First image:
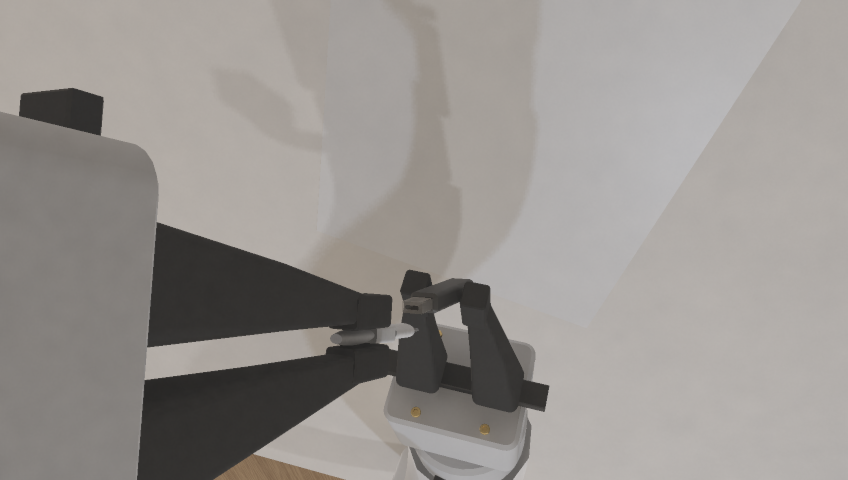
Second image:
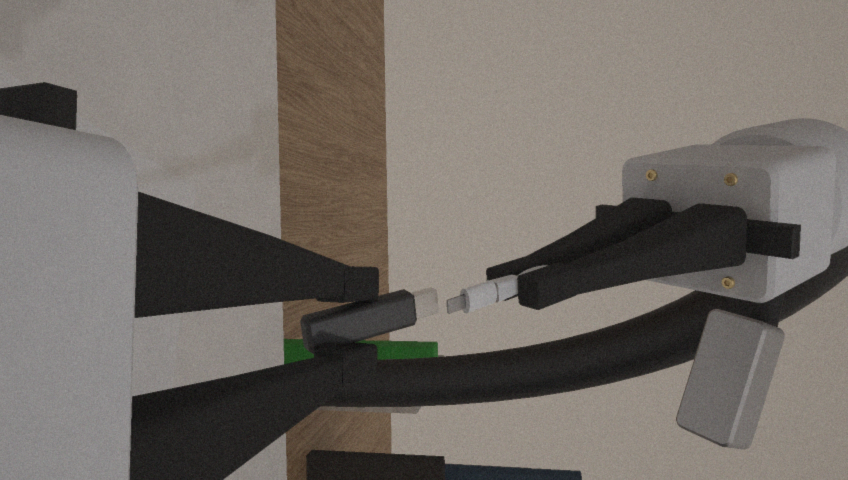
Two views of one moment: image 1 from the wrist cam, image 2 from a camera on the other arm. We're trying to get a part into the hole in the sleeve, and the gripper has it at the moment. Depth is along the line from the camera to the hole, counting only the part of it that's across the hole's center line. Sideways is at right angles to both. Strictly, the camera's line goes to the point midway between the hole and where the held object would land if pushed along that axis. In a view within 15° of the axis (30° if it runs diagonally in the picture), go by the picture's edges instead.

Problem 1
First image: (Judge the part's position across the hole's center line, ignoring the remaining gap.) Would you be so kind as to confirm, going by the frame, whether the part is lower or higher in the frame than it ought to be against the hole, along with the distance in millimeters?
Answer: Lower, 6.5 mm

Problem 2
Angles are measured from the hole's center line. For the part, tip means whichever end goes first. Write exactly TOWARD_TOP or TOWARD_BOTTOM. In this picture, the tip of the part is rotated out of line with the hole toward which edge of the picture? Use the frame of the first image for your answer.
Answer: TOWARD_BOTTOM

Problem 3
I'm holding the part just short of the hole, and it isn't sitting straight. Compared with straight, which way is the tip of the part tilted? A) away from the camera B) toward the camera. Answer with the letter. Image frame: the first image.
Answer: A

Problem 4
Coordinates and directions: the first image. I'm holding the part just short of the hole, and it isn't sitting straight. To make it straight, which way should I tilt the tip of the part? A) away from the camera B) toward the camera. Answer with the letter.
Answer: B
